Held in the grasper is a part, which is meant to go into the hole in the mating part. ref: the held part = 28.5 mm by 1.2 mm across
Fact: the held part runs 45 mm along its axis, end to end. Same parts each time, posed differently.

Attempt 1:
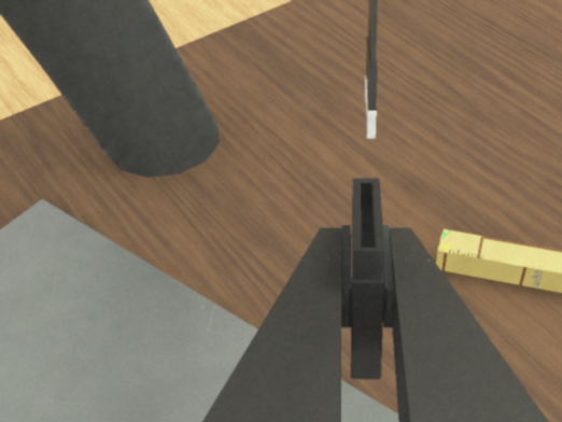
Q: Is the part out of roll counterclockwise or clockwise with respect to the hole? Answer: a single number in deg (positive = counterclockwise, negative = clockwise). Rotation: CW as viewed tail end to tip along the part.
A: 0.0
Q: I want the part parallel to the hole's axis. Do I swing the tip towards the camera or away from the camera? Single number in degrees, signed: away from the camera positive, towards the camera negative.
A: 0.9
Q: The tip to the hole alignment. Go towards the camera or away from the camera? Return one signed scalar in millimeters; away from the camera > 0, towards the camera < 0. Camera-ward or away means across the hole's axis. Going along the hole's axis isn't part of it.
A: 0.0
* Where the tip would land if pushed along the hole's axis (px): (368, 210)

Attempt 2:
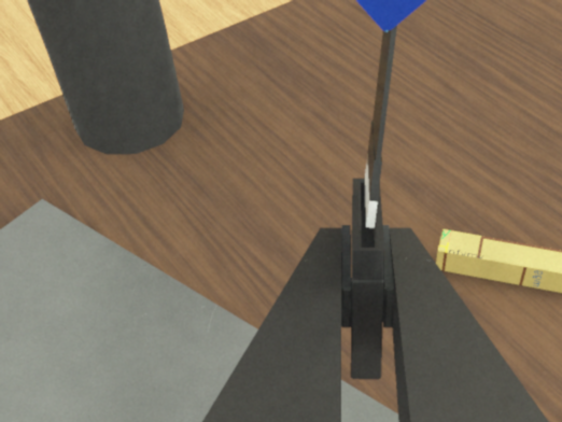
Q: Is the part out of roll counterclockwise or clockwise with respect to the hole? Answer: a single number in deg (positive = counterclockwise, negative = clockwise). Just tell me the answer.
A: -0.4
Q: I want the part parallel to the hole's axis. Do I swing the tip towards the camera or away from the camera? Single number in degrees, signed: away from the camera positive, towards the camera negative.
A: 4.6
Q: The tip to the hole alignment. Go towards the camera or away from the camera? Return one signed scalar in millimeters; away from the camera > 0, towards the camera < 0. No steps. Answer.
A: 5.2
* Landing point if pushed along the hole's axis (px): (368, 222)
